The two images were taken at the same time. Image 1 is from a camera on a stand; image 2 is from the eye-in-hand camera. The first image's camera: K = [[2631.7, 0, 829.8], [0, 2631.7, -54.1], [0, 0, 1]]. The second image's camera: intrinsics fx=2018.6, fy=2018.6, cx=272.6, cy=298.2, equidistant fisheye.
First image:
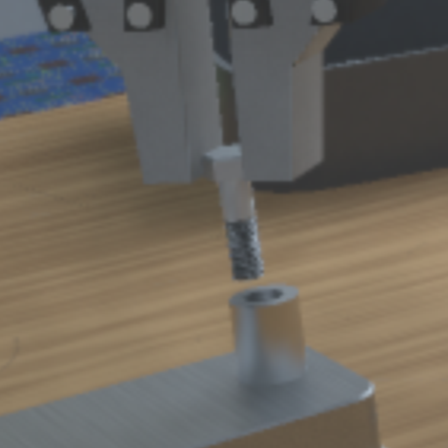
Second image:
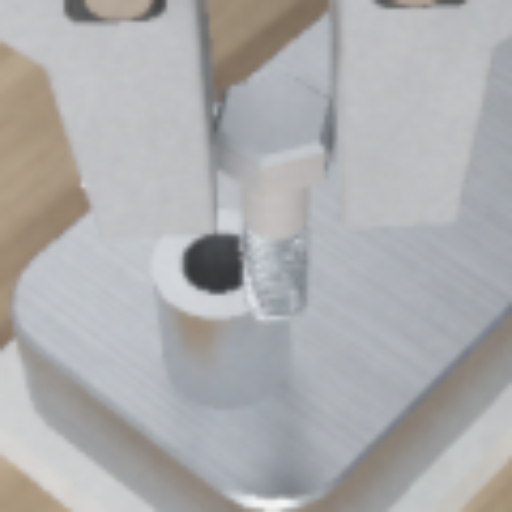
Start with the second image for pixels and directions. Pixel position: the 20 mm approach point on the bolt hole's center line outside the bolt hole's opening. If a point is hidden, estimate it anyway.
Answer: [207, 117]

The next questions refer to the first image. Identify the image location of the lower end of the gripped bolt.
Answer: [248, 276]

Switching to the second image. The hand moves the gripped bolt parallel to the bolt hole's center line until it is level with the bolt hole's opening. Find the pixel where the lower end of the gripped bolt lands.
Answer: [276, 309]

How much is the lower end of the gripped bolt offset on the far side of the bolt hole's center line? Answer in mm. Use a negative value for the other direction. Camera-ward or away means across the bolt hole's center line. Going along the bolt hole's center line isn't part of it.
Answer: -5.8

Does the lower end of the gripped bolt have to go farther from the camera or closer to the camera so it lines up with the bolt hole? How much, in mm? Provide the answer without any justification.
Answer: Farther, 5.8 mm

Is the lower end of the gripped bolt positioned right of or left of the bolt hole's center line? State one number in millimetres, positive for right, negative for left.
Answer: 4.9

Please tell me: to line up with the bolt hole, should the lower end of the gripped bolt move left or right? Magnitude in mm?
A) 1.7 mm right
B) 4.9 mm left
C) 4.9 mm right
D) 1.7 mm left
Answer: B

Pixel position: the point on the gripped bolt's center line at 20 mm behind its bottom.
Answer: [274, 148]

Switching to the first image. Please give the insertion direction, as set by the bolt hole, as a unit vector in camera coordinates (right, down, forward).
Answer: [0.07, 0.98, 0.19]

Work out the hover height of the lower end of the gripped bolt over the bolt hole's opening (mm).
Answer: 1.8 mm

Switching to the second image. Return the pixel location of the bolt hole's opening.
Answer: [219, 262]

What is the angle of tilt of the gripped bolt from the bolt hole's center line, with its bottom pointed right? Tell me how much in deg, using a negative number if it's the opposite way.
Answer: -1

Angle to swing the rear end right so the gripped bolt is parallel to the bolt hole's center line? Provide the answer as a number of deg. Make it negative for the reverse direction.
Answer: -1

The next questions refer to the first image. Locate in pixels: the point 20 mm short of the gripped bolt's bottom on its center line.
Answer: [233, 173]

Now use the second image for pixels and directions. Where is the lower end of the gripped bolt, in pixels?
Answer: [275, 297]

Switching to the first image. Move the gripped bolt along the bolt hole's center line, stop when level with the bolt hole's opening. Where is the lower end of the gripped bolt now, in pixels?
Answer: [249, 286]

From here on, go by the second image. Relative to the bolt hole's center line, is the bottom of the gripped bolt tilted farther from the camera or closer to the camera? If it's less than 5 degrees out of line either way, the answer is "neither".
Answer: neither

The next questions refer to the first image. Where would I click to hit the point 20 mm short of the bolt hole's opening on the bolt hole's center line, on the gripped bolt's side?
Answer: [251, 190]

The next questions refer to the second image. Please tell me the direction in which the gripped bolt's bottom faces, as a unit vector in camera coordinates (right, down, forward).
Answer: [0.01, 0.61, 0.79]

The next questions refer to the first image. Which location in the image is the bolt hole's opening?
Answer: [263, 295]
